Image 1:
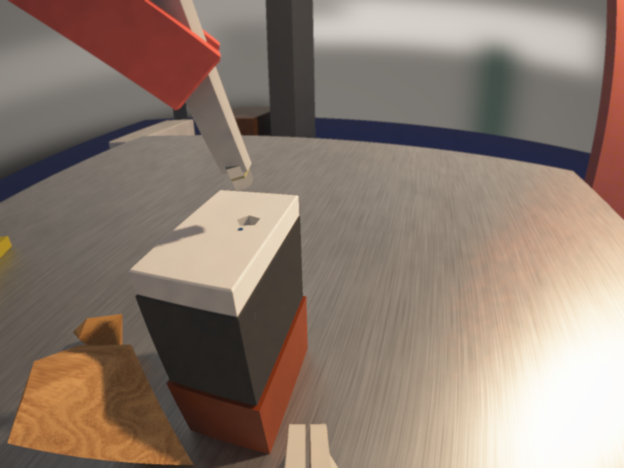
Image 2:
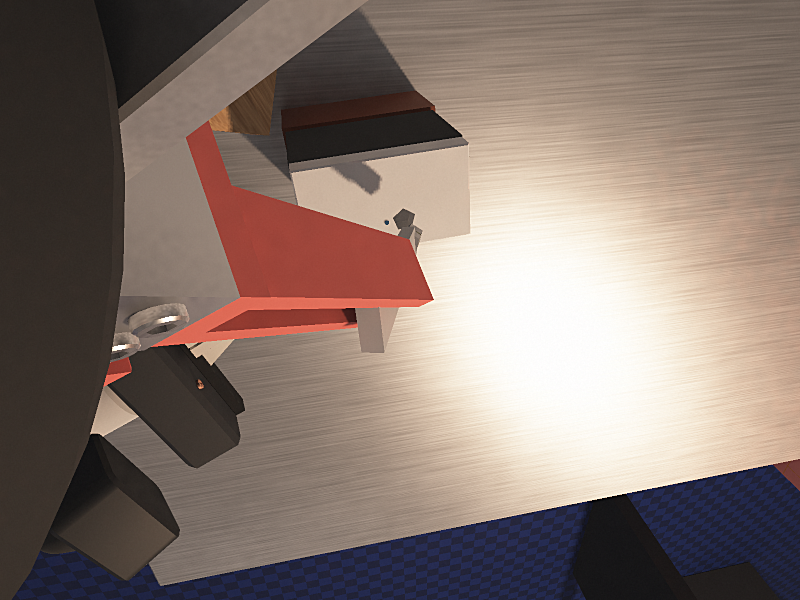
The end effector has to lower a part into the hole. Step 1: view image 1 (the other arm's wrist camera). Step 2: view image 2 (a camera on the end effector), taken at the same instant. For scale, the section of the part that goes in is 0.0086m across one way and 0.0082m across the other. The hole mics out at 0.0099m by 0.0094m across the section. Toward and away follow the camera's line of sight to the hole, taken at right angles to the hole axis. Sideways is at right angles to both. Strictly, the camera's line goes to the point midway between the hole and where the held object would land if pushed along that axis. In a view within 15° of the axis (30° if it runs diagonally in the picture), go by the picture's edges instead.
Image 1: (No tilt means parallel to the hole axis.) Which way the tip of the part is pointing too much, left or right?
It points too much to the right.

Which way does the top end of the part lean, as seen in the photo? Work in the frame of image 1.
Left

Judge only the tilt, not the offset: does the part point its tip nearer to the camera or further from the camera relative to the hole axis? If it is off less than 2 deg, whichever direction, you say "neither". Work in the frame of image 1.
Further

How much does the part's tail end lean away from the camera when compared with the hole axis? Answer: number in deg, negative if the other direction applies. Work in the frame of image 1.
-15.7

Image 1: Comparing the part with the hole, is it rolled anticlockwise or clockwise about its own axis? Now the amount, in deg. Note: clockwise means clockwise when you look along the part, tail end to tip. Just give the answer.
Clockwise, 0.2 deg

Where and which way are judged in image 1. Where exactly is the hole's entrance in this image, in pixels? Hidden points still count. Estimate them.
[248, 220]

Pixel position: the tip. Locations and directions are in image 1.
[243, 183]

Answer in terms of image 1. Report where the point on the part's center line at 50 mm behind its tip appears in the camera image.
[192, 67]

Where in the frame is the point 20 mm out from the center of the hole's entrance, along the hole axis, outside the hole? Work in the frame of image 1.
[243, 174]

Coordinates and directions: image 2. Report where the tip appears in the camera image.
[412, 233]

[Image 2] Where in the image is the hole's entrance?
[404, 219]

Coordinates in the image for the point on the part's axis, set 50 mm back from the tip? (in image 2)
[390, 284]

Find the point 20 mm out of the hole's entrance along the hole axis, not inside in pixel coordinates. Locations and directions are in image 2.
[414, 238]

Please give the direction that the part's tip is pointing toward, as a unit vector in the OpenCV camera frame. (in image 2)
[0.18, -0.45, 0.88]

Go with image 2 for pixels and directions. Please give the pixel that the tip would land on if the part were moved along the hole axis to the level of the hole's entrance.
[404, 218]

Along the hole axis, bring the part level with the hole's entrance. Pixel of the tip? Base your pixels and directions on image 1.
[247, 220]
